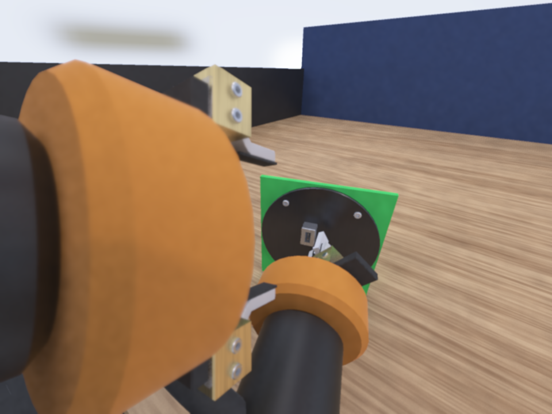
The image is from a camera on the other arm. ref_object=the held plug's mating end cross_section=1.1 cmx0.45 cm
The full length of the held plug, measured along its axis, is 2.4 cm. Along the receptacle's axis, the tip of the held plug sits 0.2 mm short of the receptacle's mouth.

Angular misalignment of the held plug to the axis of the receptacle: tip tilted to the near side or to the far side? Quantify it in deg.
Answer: Hard to tell from this view: somewhere between 23 degrees to the near side and 7 degrees to the far side. A closer look or another angle would help.
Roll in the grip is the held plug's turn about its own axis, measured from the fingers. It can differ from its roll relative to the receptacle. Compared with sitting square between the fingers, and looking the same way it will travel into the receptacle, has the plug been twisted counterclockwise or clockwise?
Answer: clockwise
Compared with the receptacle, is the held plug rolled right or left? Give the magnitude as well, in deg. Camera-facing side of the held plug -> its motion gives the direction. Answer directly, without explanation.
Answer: Left, 31 degrees
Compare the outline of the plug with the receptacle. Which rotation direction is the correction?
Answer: Clockwise
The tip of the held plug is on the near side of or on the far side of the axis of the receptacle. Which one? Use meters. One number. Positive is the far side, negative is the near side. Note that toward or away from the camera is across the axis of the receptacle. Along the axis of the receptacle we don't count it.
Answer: -0.0063
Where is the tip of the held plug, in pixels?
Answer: [323, 236]
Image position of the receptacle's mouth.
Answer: [307, 237]
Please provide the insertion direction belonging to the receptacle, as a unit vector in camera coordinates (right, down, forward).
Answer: [0.32, -0.49, 0.81]
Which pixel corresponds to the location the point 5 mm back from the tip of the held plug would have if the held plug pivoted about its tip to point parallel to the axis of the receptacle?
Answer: [322, 239]
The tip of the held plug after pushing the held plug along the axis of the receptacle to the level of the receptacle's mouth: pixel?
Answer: [323, 236]
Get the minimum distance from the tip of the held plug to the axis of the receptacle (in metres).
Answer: 0.0149 m
